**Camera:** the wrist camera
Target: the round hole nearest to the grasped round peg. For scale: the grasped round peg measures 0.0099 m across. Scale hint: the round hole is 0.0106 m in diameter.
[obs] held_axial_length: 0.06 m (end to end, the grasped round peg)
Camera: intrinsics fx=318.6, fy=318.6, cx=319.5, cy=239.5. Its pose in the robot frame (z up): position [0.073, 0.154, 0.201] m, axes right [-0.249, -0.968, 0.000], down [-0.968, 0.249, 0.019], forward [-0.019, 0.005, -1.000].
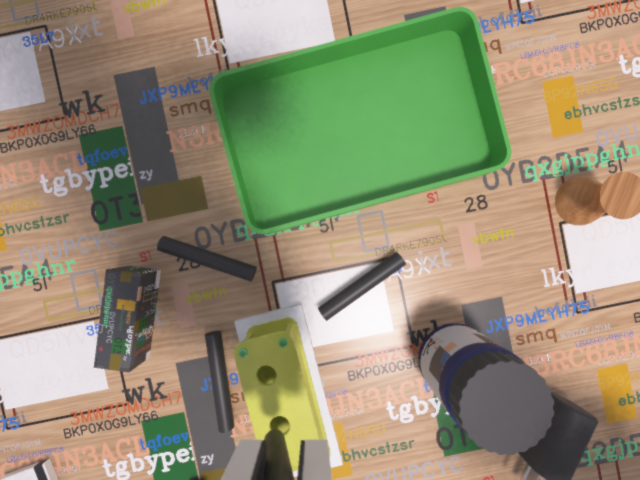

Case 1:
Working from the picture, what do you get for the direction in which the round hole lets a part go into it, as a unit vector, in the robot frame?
[0.00, 0.00, -1.00]
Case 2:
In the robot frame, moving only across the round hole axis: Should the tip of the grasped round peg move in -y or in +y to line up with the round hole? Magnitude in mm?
+y, 1 mm
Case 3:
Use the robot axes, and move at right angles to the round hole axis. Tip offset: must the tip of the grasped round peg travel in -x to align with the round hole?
Yes
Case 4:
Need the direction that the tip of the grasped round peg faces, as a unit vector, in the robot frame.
[-0.26, 0.24, -0.93]
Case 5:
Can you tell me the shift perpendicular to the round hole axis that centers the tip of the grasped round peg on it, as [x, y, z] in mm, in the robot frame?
[-4.7, 1.3, 0.0]
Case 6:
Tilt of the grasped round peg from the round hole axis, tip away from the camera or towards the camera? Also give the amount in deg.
Away, 20°
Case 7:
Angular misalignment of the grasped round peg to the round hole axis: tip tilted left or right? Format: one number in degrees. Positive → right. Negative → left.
-6
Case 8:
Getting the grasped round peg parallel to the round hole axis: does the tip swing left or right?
Right
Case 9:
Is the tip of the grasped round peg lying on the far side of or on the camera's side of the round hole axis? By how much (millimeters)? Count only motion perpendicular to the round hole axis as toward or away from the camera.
Camera's side, 5 mm
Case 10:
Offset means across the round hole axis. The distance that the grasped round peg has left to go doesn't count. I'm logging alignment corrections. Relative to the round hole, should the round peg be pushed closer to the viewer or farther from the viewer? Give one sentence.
It should be pushed farther from the viewer.
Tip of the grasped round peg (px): (274, 440)
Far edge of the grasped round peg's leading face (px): (272, 453)
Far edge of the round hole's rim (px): (277, 436)
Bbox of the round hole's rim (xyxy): [269, 416, 289, 436]
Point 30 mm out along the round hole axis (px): (270, 468)
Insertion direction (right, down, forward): [0.00, -0.02, 1.00]
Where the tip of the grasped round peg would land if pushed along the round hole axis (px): (279, 417)
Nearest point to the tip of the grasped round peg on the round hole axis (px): (274, 451)
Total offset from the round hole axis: 5 mm
